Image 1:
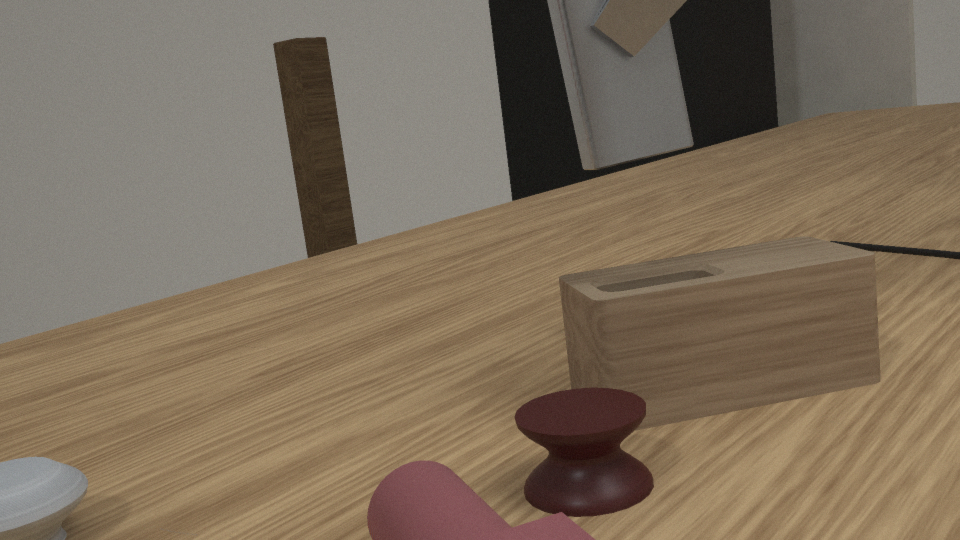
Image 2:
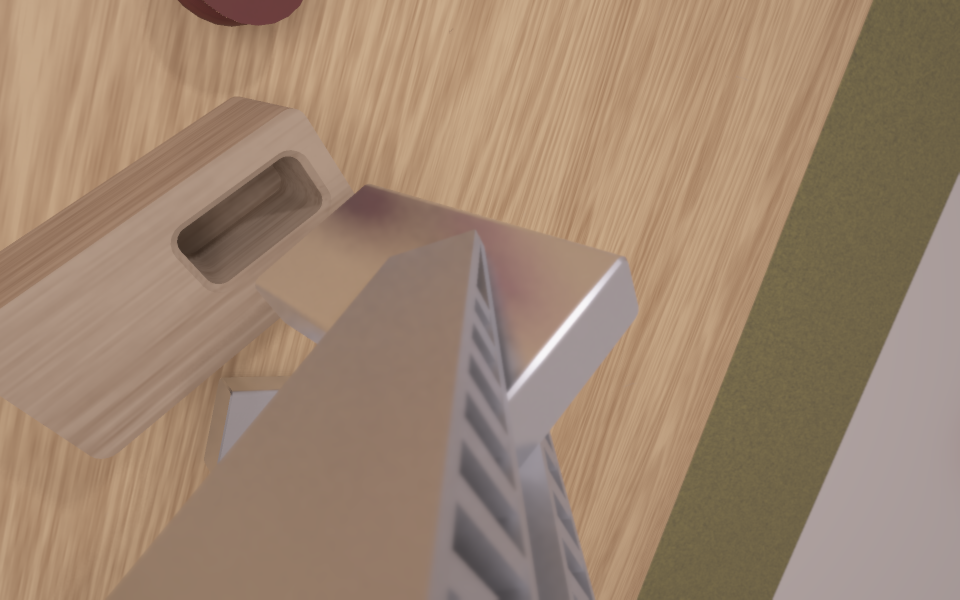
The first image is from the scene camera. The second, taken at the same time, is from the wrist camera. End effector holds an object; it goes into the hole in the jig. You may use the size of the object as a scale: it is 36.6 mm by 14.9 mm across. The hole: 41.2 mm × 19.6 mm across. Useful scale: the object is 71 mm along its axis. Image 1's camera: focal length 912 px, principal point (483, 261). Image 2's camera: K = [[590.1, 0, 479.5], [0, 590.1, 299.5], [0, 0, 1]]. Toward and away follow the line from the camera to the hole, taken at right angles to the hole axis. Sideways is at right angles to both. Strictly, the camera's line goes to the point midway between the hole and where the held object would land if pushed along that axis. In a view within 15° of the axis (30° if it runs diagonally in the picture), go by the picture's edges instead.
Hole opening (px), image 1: (656, 277)
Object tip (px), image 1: (638, 158)
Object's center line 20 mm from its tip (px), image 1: (626, 100)
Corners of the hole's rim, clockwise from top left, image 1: (592, 281), (699, 263), (723, 272), (609, 291)
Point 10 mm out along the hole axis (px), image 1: (653, 249)
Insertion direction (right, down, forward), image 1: [0.12, 0.98, 0.18]
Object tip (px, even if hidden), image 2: (329, 252)
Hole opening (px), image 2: (256, 221)
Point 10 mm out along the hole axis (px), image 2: (269, 229)
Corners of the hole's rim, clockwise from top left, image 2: (171, 240), (294, 151), (330, 204), (219, 292)
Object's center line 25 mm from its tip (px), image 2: (394, 281)
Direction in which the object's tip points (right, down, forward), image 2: [-0.70, -0.29, 0.65]
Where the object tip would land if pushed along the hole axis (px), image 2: (263, 213)
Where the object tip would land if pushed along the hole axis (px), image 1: (649, 278)
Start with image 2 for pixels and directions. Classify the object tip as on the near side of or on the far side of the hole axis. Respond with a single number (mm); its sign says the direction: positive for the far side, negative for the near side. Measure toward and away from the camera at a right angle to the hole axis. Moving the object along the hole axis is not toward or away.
0.3
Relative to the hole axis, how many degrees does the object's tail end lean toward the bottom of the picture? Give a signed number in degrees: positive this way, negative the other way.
-4
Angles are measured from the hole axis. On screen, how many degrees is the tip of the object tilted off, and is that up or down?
4°, down
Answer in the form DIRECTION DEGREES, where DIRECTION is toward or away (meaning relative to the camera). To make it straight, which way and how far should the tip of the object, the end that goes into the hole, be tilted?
away 5
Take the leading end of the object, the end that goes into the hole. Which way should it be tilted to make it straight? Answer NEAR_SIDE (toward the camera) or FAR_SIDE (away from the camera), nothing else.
FAR_SIDE
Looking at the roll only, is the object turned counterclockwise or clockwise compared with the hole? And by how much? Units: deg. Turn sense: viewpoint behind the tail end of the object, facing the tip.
0°
